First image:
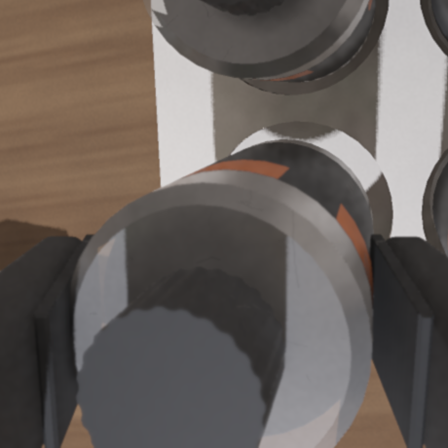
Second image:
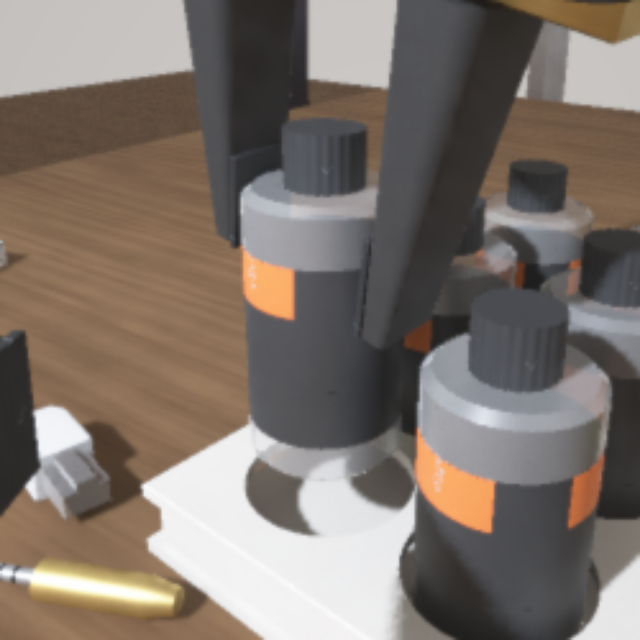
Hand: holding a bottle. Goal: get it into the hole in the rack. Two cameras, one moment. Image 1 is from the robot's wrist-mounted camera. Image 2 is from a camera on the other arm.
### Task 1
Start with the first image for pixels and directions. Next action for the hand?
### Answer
It's lined up and straight, so slide it straight in.
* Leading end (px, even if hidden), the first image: [286, 223]
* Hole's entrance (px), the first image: [298, 213]
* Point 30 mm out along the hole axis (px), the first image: [276, 248]
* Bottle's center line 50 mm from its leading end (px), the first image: [228, 310]
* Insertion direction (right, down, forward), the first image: [0.22, -0.11, 0.97]
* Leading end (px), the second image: [326, 439]
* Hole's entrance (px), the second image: [330, 477]
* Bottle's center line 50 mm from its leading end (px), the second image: [325, 233]
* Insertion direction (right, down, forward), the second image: [-0.02, 0.94, 0.33]
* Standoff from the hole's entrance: 9.9 mm
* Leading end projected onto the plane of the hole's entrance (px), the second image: [326, 475]
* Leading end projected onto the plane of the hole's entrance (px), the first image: [292, 213]

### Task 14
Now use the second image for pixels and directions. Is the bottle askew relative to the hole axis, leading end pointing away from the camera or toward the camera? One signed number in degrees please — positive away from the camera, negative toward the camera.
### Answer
0

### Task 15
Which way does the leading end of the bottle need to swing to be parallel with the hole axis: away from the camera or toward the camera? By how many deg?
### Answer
0 degrees
